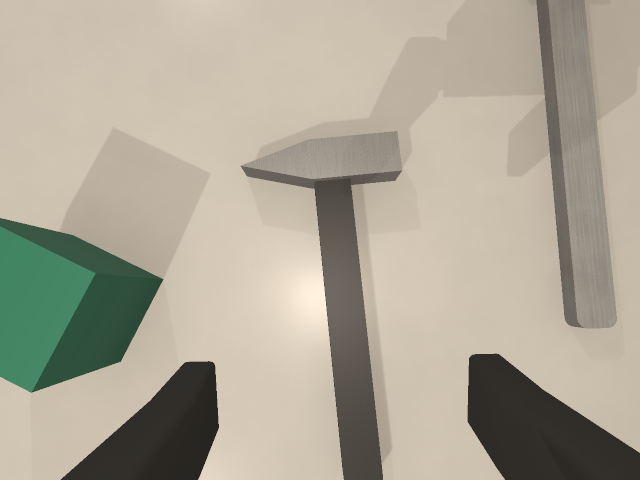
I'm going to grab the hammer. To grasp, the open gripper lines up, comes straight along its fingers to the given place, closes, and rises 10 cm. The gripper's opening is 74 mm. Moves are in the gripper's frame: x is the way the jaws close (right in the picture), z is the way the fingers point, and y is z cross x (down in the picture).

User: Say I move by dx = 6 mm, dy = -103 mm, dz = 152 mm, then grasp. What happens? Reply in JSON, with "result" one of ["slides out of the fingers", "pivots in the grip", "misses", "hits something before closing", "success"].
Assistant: {"result": "misses"}
